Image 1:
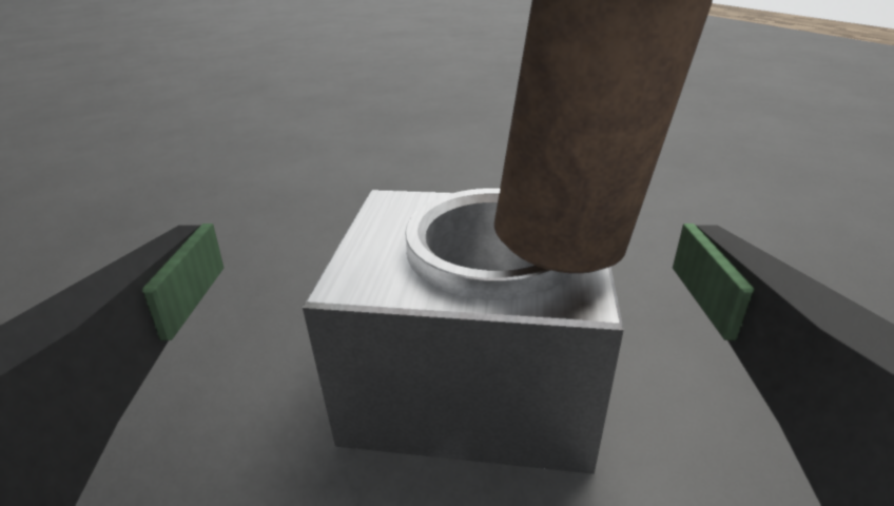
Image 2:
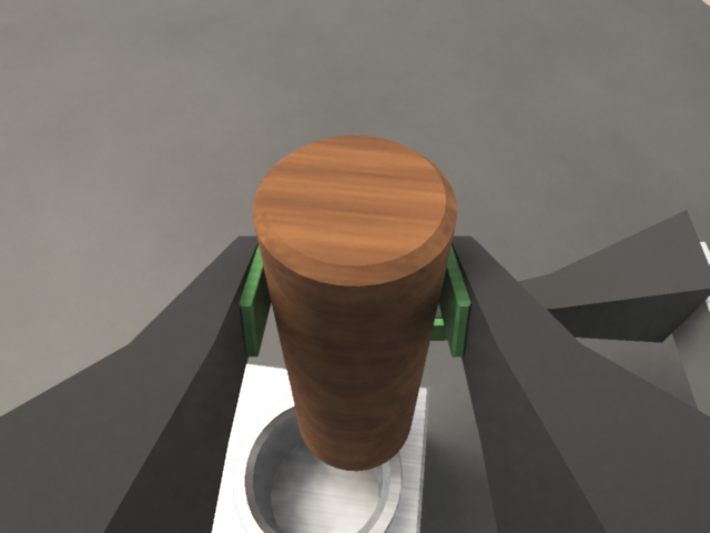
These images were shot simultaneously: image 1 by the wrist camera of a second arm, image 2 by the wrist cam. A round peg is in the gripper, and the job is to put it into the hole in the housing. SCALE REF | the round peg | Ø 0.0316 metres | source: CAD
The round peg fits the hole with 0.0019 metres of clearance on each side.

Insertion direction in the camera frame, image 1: [0.03, 0.84, 0.55]
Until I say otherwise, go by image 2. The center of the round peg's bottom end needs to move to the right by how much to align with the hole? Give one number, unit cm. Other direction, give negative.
-1.01
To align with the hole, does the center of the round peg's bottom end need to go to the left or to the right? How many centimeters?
1.01 cm left
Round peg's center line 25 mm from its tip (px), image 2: (355, 375)
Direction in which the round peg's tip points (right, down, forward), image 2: [0.00, 0.61, 0.79]
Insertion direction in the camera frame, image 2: [0.01, 0.50, 0.87]
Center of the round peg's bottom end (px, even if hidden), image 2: (355, 415)
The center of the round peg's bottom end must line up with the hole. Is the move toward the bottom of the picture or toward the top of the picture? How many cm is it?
1.49 cm down
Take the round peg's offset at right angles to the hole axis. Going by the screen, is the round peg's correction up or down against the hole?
The correction is down on the screen.
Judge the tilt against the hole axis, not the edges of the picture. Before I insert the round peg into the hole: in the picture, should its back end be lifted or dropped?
Dropped
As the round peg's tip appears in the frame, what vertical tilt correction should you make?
Tip tilted up
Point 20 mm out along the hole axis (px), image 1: (494, 154)
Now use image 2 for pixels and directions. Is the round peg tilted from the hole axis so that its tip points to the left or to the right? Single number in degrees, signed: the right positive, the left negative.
-0.3
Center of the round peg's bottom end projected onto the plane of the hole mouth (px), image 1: (557, 246)
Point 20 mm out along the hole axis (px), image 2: (312, 458)
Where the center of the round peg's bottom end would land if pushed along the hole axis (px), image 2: (355, 417)
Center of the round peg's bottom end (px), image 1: (557, 239)
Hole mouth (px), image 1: (492, 227)
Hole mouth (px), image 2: (317, 473)
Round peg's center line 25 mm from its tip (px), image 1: (582, 141)
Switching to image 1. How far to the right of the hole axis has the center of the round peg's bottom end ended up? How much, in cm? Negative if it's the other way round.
1.62
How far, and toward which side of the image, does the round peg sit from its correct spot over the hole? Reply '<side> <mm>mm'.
right 16.2mm
